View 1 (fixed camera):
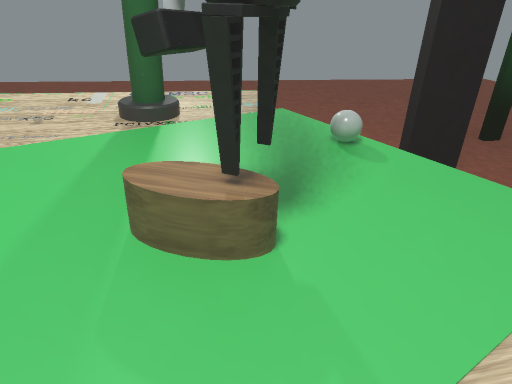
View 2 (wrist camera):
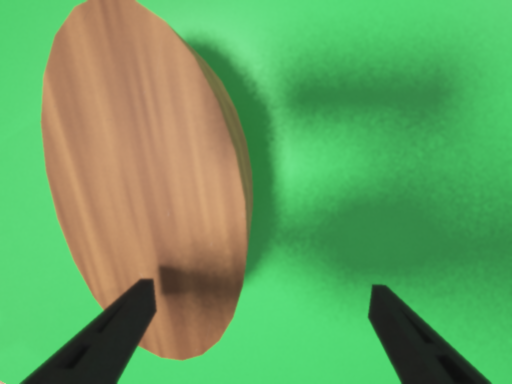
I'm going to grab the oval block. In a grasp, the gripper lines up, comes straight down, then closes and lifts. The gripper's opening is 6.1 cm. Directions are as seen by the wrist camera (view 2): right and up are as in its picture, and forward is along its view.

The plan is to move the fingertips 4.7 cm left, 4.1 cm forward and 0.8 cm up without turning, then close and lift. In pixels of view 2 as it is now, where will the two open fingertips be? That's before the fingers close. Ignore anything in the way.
[82, 240] and [221, 243]

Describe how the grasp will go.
A finger hits the oval block on the way in.

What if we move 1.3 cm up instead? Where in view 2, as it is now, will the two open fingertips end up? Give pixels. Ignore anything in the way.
[155, 250] and [369, 255]

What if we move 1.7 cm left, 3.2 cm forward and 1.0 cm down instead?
[143, 289] and [293, 293]

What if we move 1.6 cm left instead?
[98, 295] and [311, 301]

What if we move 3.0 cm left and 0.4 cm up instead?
[50, 281] and [263, 286]

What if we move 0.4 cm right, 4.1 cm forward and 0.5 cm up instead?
[198, 248] and [337, 251]
